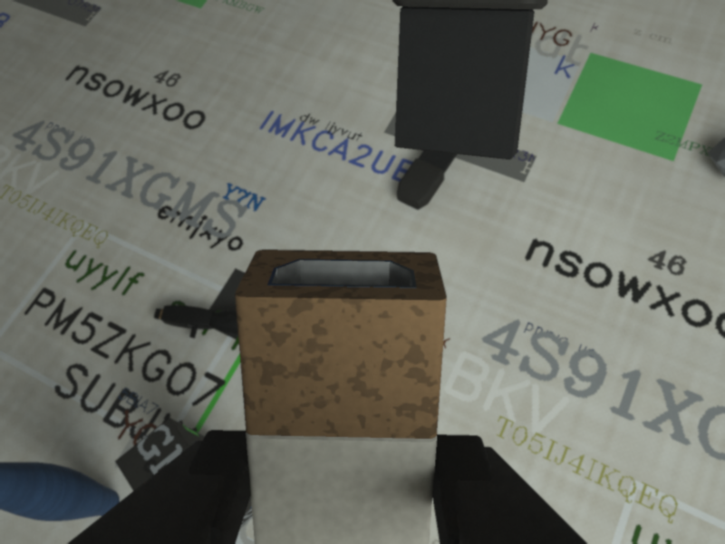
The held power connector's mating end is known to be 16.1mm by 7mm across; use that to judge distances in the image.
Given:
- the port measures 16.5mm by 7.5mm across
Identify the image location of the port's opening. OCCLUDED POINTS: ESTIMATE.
(343, 272)

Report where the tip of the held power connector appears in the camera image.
(457, 148)

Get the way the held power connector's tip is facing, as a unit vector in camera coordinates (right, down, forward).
[-0.02, 0.92, 0.40]

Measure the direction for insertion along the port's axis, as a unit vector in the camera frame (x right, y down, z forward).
[-0.01, 0.92, 0.39]

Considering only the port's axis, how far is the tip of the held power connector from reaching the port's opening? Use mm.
12.1 mm

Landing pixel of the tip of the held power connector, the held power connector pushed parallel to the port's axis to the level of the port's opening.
(451, 231)

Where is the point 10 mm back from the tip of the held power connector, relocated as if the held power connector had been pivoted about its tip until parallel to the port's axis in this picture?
(463, 73)

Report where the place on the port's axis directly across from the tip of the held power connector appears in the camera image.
(343, 175)

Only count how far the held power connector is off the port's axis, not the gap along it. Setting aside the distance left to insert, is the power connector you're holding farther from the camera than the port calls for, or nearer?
Farther

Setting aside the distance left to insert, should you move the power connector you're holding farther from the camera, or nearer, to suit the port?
Nearer

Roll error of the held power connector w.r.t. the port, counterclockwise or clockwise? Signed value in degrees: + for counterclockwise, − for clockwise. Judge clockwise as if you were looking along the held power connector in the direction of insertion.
-21.7

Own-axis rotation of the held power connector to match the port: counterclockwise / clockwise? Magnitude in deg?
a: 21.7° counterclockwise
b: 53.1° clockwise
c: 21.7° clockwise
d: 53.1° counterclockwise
a

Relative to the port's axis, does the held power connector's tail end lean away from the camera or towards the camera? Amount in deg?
0.3° towards

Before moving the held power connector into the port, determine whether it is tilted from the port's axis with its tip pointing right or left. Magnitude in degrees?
0.6° left

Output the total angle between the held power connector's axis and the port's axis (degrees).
0.7
